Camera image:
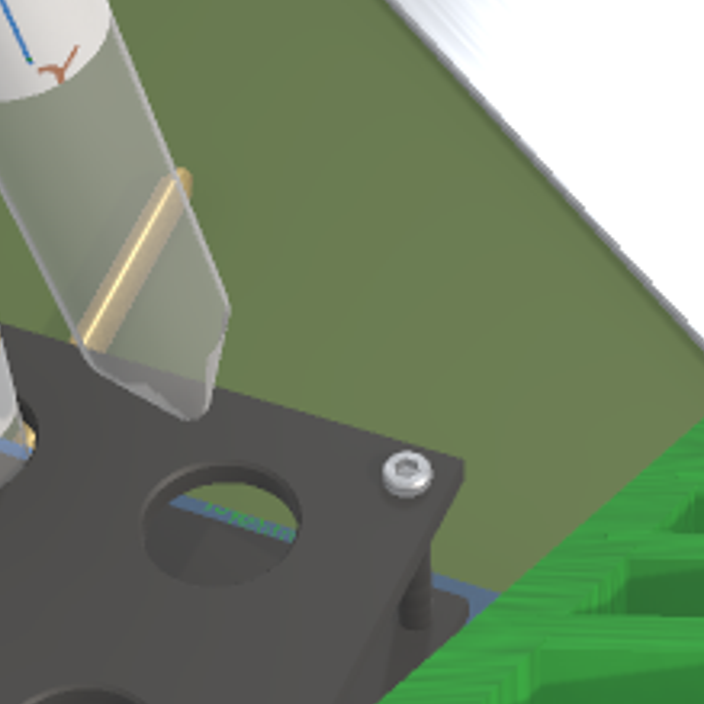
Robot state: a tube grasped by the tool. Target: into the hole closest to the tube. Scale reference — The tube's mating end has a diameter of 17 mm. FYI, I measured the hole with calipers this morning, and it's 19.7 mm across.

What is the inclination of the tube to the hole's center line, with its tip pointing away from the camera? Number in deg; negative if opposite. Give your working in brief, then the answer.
If it were straight, the tube would be seen about 43° from end-on
It's seen about 40° from end-on
Its top leans 43 - 40 = 3° towards the camera, so its tip points away from the camera
So: 3
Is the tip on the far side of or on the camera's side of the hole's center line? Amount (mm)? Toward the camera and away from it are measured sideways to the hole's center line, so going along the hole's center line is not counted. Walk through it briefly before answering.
Tip at [191, 405], hole at [218, 521]
Gap along the axis ≈ 27.5 mm
Pushed straight in, it lands at [217, 554]
Its miss has a component of 32.2 px towards the camera
Scale that way ≈ 6.2 px/mm
Offset = 32.2 / 6.2 = 5.2 mm
So: Camera's side, 5.2 mm
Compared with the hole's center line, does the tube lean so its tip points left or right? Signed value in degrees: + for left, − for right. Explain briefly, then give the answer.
Tip at [191, 405]
50 mm back along its center line: [52, 99]
If it were straight, that would be at [133, 60]
The difference has a component of 86.4 px left
At about 10.34 px/mm, that's 86.4 / 10.34 = 8.4 mm
Its top leans asin(8.4 / 50) = 10° that way, so its tip points right
So: -10
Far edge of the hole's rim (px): [209, 463]
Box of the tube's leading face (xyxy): [174, 390, 209, 420]
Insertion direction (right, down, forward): [0.04, 0.62, 0.79]
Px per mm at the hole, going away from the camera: 6.1
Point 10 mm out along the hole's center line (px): [210, 470]
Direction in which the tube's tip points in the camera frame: [0.19, 0.53, 0.82]
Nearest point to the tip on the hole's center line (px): [193, 371]
